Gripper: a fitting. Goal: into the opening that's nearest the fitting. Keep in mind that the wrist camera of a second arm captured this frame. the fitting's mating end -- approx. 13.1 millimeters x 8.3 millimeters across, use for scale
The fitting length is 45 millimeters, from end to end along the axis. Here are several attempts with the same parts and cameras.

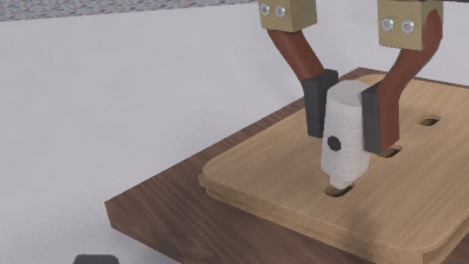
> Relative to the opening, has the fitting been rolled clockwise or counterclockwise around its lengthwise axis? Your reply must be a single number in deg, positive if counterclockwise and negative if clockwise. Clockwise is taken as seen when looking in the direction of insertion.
0
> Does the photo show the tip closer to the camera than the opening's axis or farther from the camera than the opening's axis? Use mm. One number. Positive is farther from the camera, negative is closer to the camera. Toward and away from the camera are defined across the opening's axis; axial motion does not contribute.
-0.3
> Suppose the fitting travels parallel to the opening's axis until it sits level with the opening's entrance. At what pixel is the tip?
(343,188)

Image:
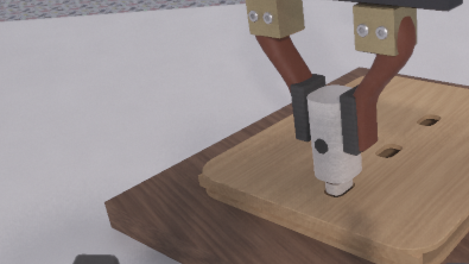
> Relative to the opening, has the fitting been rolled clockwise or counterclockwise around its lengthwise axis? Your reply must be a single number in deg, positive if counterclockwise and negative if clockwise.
0
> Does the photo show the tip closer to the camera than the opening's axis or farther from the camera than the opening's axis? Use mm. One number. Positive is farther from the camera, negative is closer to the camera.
0.0
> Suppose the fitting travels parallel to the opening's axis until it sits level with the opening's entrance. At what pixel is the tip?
(339,188)

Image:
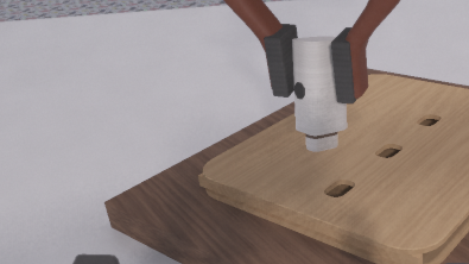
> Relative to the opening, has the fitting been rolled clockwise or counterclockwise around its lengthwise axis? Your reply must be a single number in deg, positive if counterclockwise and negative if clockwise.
-15
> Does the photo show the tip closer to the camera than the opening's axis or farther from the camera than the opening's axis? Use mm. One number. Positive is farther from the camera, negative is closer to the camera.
-6.6
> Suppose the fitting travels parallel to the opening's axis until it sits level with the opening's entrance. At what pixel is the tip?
(326,197)
